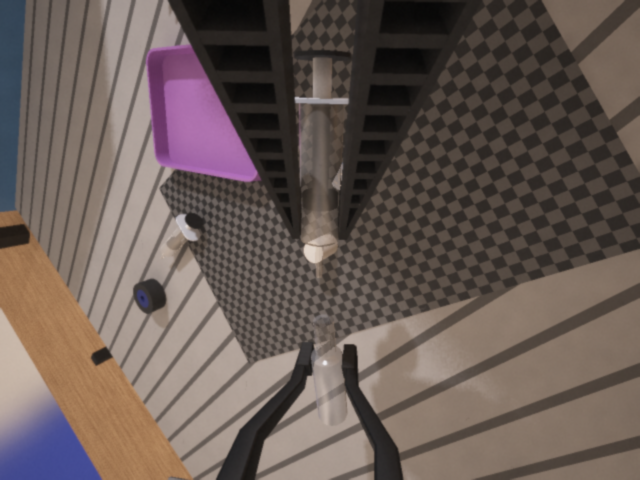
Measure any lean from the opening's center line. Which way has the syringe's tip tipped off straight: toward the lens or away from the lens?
Away from the lens, by 7°.
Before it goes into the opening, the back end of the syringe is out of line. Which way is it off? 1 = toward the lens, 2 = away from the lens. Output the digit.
1
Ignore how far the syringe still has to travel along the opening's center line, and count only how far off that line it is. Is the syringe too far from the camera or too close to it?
Too far from the camera, by 3.4 mm.
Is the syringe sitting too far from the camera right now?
Yes
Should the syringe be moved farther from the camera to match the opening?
No
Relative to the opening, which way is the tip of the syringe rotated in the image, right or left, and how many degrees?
Left, 6 degrees
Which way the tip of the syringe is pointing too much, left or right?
It points too much to the left.
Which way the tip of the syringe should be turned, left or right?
It should be turned to the right.
